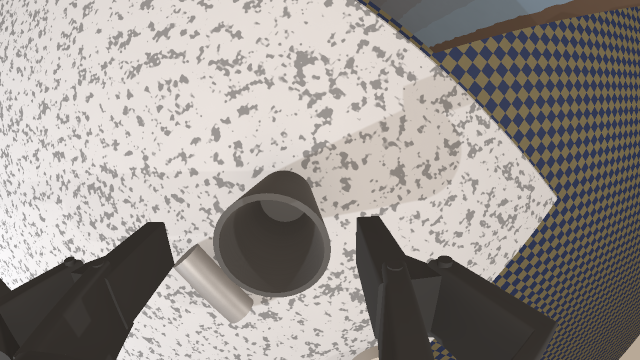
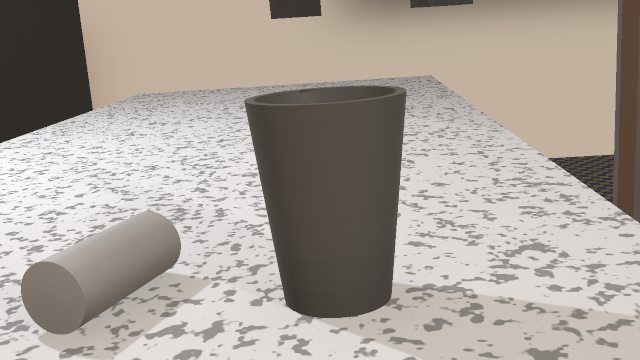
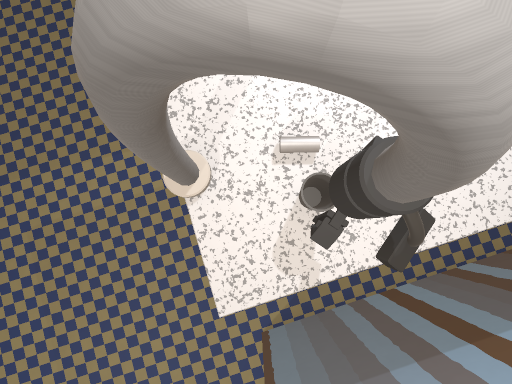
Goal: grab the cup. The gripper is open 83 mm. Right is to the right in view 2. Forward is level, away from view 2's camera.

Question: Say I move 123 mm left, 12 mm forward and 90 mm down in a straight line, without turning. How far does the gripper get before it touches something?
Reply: About 54 mm
